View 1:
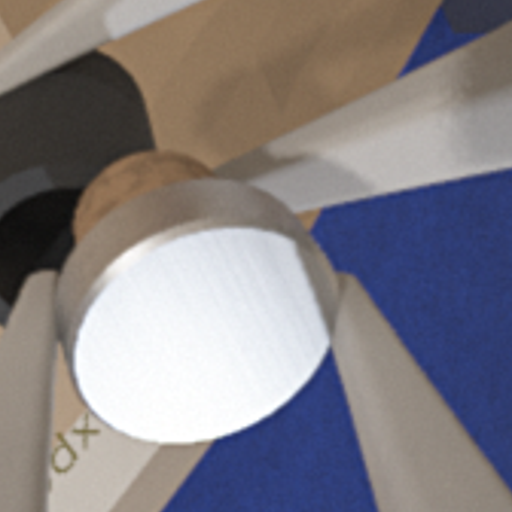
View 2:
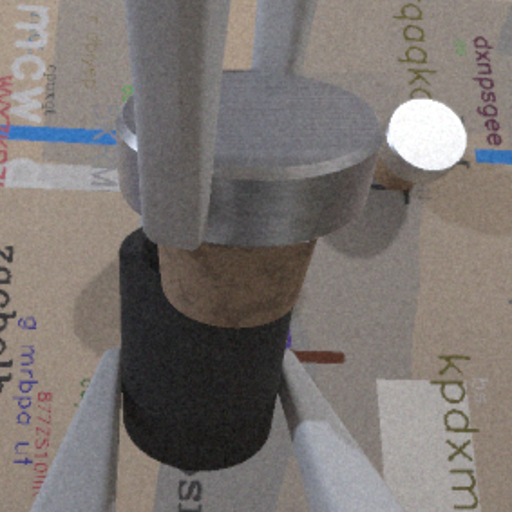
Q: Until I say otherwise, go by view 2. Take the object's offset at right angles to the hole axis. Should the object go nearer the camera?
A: No
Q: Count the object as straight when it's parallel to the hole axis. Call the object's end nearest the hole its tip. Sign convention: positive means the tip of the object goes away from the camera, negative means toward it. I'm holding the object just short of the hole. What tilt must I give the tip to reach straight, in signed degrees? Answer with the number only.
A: -8
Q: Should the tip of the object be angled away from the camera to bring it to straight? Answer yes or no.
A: no
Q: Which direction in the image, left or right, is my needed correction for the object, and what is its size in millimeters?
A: Left, 4.1 mm
